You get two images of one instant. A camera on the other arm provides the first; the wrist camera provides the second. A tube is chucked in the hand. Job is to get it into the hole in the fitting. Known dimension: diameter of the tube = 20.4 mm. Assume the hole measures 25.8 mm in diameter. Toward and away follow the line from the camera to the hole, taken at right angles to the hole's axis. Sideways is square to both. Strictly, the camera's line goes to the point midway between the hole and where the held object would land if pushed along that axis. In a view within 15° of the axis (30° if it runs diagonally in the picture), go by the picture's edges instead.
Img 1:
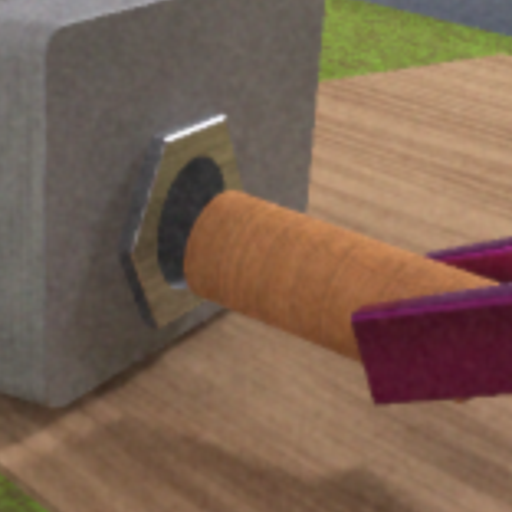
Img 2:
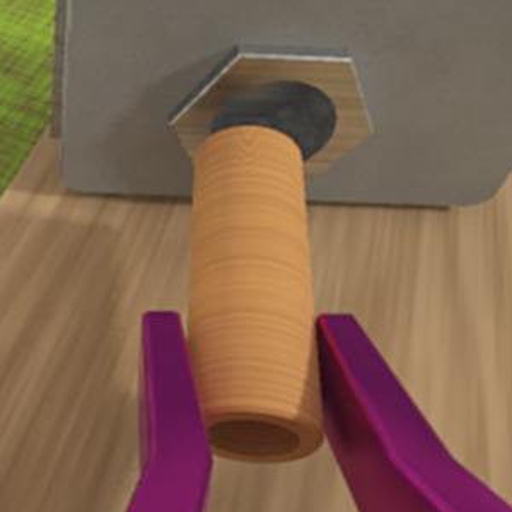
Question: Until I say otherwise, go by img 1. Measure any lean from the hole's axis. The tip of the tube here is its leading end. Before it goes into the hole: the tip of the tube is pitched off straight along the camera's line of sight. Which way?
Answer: Away from the lens
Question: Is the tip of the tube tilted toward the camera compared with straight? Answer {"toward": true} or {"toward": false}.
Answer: {"toward": false}
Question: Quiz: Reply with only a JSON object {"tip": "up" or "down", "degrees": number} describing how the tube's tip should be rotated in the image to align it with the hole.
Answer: {"tip": "down", "degrees": 7}
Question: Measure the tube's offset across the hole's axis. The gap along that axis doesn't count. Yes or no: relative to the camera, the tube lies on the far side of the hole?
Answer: No
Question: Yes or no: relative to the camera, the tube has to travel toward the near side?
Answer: No
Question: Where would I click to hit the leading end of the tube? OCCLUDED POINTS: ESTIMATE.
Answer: [219, 244]
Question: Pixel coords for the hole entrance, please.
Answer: [192, 223]
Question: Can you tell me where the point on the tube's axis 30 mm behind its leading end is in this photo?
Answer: [356, 297]
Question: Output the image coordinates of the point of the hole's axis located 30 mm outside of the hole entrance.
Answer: [335, 255]
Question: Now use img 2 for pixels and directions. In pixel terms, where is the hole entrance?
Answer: [272, 129]
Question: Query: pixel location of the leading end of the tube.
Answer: [247, 162]
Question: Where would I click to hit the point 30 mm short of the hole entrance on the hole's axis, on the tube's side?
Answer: [304, 244]
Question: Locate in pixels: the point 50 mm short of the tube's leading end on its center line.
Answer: [251, 408]
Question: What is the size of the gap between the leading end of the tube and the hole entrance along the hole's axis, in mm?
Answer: 10 mm
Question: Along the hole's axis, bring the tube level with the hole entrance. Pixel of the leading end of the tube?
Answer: [239, 128]
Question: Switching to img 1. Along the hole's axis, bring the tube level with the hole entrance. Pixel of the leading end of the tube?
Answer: [173, 233]
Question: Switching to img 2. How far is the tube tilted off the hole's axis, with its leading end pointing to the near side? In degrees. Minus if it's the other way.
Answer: +1
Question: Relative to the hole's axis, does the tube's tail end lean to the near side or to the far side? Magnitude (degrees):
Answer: Far side, 1°
